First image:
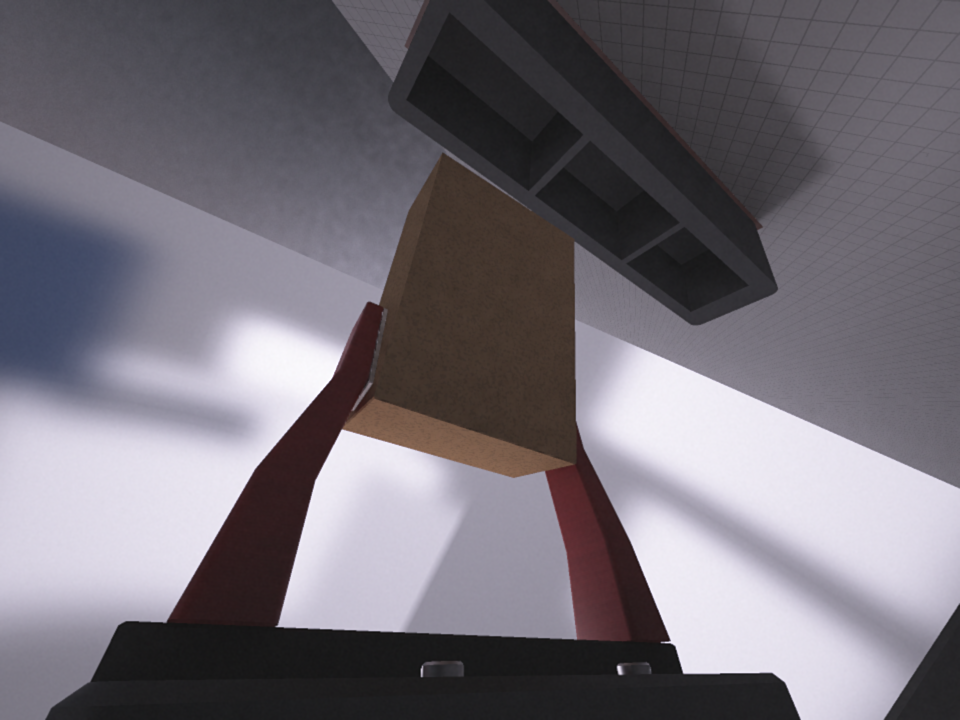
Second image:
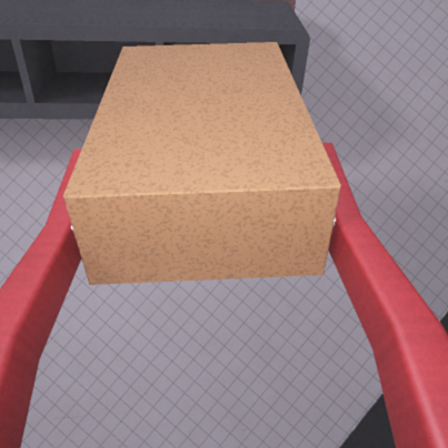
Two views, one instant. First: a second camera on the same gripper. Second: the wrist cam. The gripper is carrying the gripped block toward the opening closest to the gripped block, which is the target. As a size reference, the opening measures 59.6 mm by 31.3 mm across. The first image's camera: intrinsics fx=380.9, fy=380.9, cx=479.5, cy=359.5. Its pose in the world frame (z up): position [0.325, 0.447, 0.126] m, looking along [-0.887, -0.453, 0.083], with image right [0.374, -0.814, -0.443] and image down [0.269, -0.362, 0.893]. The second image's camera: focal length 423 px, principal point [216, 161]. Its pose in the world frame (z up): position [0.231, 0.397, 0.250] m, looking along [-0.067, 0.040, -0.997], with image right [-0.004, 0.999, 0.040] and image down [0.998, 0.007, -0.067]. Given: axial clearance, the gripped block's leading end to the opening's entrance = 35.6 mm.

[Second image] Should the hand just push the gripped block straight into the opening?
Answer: Not yet. Turn the gripped block 3° clockwise, as seen from its tail end. Shift the gripped block 11.4 mm right and 15.2 mm away from the camera. Then push it straight in.
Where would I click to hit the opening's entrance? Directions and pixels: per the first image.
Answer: [496, 117]
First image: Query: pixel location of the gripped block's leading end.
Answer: [492, 224]
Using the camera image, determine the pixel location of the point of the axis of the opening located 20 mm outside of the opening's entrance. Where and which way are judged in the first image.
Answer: [490, 149]
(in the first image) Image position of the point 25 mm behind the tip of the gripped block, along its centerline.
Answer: [484, 274]
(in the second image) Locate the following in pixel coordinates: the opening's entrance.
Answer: [228, 75]
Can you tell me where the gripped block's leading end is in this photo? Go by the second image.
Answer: [201, 78]
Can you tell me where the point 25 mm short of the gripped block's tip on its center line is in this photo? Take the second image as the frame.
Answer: [202, 110]
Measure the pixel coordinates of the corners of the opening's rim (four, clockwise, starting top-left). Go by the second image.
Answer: [163, 42], [296, 44], [287, 106], [166, 104]
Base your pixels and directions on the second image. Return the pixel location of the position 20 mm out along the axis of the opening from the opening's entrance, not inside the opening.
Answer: [231, 94]
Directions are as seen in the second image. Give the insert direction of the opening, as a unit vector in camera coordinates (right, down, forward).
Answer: [-0.03, -0.58, 0.82]
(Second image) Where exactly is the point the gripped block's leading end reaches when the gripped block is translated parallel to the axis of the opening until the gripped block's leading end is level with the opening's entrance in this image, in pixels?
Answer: [201, 46]
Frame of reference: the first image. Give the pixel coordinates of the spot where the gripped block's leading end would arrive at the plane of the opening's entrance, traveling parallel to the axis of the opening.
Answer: [500, 165]
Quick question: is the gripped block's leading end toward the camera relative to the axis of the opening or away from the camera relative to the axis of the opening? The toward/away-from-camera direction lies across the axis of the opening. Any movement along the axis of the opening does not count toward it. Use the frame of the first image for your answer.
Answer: Away
